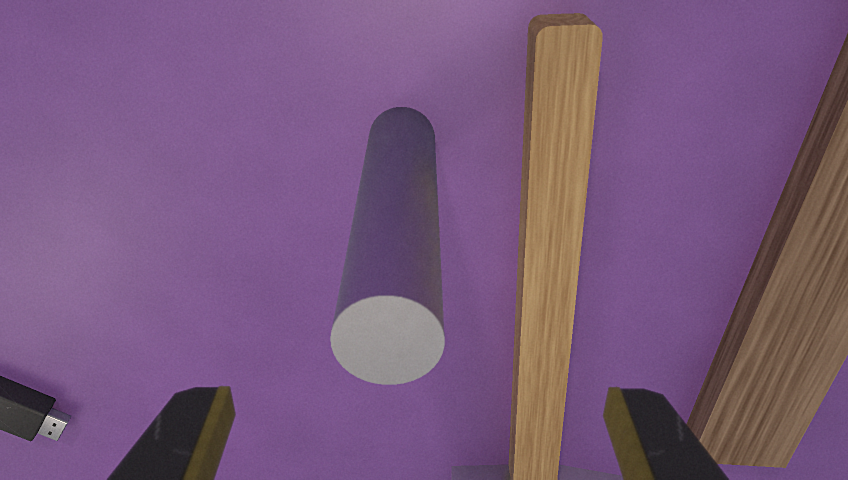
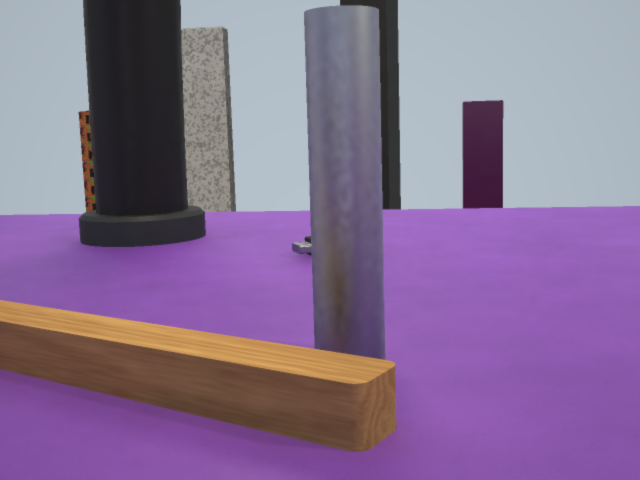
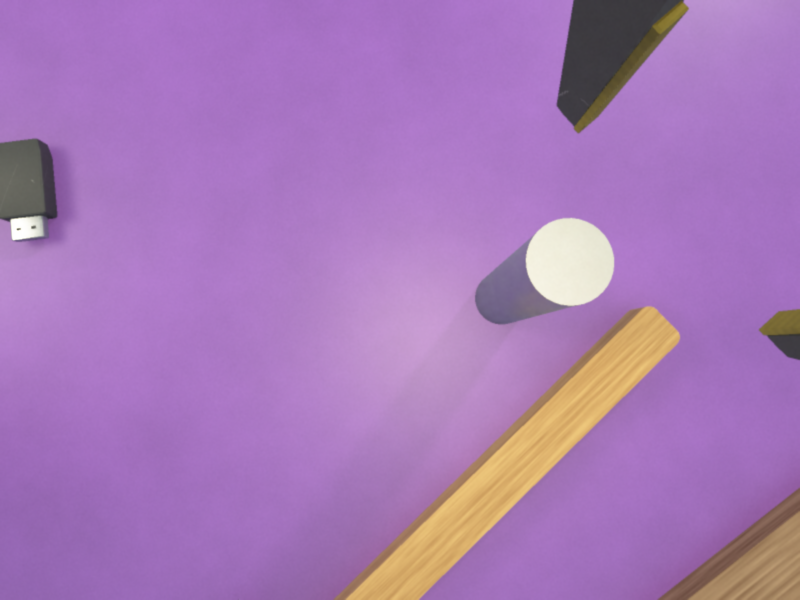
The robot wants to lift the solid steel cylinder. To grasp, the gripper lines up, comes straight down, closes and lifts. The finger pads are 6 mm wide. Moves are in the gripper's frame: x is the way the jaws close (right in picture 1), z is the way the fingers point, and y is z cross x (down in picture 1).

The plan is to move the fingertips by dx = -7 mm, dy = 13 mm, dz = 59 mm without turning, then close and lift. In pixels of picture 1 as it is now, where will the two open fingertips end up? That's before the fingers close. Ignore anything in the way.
(274, 259) and (507, 260)

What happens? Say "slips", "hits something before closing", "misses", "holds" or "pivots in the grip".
holds

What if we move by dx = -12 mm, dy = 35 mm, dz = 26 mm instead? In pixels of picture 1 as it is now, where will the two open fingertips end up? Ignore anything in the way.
(230, 433) and (494, 434)

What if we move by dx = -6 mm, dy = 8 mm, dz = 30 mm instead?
(248, 319) and (532, 320)

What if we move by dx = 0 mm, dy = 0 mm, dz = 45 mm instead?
(287, 245) and (552, 246)
